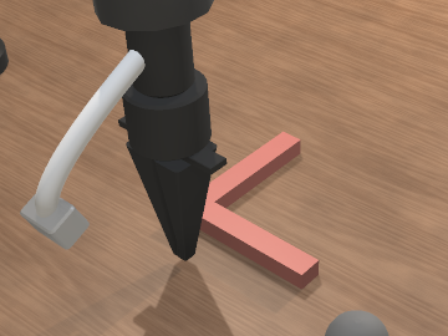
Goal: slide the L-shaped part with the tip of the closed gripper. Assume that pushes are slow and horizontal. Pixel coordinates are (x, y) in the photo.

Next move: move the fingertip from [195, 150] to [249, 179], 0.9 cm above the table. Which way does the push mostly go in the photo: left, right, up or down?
right

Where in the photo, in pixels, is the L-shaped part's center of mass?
[248, 206]

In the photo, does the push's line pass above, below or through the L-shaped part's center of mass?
Above it

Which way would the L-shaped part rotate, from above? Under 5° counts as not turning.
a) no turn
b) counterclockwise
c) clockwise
c
